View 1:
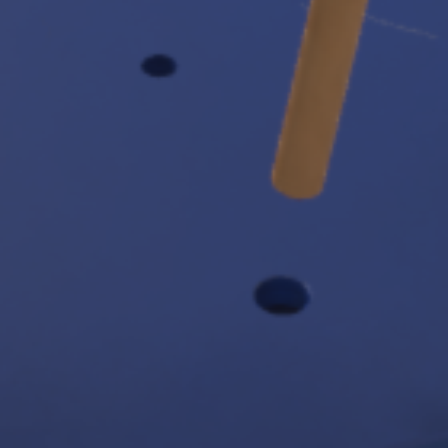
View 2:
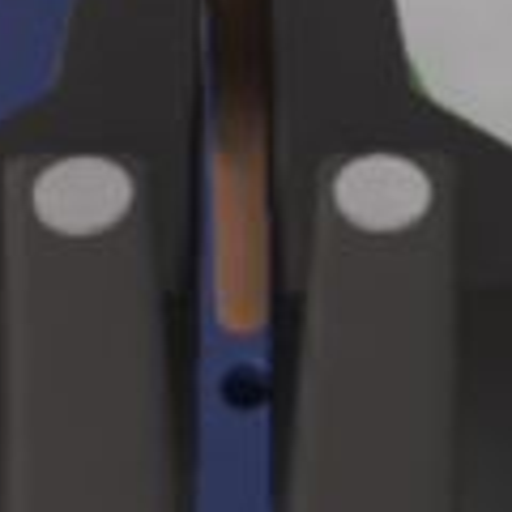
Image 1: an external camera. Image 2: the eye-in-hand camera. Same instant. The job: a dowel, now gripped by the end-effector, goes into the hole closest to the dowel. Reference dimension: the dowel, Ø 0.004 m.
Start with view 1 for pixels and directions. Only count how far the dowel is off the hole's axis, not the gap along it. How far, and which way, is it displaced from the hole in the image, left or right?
0.6 mm right
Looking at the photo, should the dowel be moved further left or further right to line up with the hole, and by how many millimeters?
Further left, 0.6 mm
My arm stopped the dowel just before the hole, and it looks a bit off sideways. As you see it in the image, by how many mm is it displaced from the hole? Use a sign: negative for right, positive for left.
-0.6 mm
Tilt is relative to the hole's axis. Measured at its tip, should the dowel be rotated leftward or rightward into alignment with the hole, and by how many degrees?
Rightward, 8°
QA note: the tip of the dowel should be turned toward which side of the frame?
Right
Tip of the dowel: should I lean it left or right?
Right.
